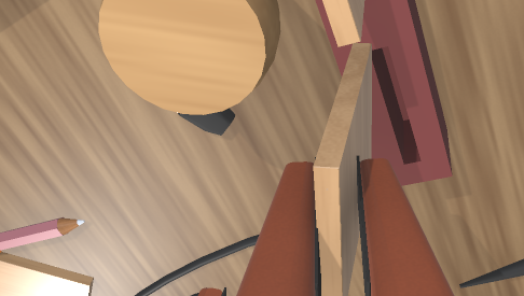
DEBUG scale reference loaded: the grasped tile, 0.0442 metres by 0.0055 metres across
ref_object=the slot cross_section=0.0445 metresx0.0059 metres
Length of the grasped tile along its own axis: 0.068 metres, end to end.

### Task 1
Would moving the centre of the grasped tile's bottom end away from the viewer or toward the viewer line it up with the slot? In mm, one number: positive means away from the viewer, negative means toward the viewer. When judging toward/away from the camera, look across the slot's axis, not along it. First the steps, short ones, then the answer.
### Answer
Tip at (362, 109), slot at (396, 109)
Gap along the axis ≈ 5.3 mm
Pushed straight in, it lands at (363, 100)
Its miss has a component of 7.8 px toward the viewer
Scale that way ≈ 2.66 px/mm
Offset = 7.8 / 2.66 = 2.9 mm
Answer: 2.9
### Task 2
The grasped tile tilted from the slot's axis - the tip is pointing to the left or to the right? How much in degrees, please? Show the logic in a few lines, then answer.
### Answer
Tip at (362, 109)
50 mm back along its center line: (340, 203)
If it were straight, that would be at (355, 216)
The difference has a component of 14.7 px to the left
At about 3.97 px/mm, that's 14.7 / 3.97 = 3.7 mm
Its rear end leans asin(3.7 / 50) = 4° that way, so its tip points to the right
Answer: Right, 4 degrees
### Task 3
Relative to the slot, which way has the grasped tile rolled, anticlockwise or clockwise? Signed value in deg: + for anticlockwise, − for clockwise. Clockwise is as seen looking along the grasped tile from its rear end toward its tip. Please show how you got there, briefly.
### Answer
Across its tip, its midline runs from (354, 109) to (371, 109)
Matched to the slot, that would run from (354, 111) to (371, 107)
So it's rolled about 15° clockwise
Answer: -15
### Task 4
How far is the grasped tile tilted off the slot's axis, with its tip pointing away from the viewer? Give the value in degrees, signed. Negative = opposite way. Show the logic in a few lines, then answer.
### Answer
If it were straight, the grasped tile would be seen about 33° from end-on
It's seen about 29° from end-on
Its rear end leans 33 - 29 = 4° toward the viewer, so its tip points away from the viewer
Answer: 4
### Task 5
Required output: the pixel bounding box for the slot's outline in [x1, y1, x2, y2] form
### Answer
[369, 46, 421, 164]
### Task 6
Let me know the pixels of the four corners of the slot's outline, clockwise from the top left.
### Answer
(369, 51), (388, 46), (421, 161), (404, 164)
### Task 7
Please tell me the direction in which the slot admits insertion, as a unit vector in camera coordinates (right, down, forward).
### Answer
[0.08, -0.62, 0.78]
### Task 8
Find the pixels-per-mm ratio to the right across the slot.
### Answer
3.1
